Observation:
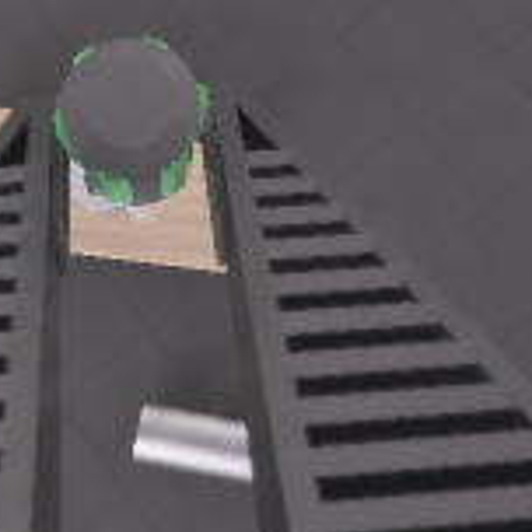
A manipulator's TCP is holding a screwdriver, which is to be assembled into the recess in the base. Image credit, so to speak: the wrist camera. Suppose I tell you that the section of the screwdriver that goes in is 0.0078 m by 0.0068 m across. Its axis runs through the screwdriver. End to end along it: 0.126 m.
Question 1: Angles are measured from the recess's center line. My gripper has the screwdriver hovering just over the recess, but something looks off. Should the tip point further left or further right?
Further right.
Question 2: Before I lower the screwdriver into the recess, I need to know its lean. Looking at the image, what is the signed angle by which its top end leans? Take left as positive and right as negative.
-2.6°
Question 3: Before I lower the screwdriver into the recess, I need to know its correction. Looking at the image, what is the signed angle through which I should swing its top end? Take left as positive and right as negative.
2.6°
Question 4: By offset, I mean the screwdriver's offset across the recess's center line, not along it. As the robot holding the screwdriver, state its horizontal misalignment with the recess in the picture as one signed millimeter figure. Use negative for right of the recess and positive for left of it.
-10.3 mm
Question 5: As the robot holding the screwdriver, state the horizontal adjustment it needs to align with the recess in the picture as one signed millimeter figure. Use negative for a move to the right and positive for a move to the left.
+10.3 mm
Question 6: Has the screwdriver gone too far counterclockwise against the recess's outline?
Yes
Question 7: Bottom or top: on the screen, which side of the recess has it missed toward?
bottom
